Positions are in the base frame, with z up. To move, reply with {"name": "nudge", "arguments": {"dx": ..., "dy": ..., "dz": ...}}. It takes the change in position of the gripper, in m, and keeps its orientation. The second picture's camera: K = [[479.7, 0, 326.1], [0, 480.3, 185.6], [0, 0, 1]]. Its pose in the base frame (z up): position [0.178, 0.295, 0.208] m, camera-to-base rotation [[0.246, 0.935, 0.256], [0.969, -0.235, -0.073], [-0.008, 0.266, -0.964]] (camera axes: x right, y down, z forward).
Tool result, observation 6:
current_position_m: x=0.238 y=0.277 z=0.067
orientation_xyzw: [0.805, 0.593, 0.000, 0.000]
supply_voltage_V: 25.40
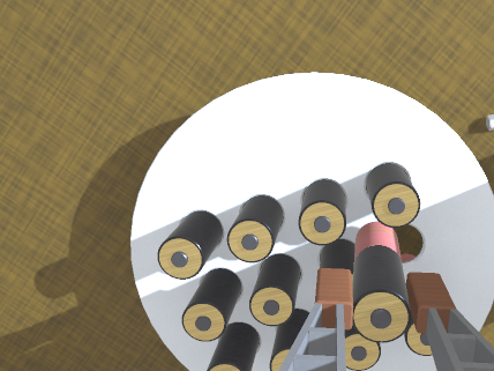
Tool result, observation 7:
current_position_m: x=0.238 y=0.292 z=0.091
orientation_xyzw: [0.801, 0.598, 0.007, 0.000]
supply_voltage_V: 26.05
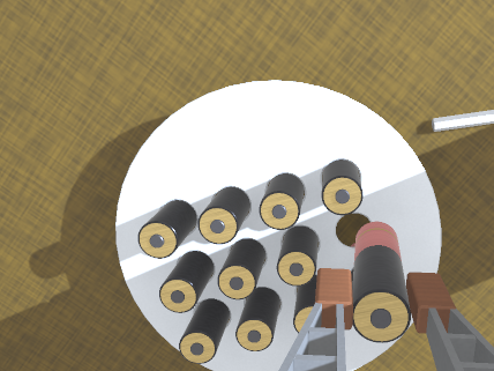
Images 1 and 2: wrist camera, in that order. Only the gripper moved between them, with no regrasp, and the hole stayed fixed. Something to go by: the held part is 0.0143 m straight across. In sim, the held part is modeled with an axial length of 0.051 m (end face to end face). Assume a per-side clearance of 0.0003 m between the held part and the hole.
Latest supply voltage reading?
26.05 V
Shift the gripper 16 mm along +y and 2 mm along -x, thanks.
{"name": "nudge", "arguments": {"dx": -0.002, "dy": 0.016, "dz": 0.000}}
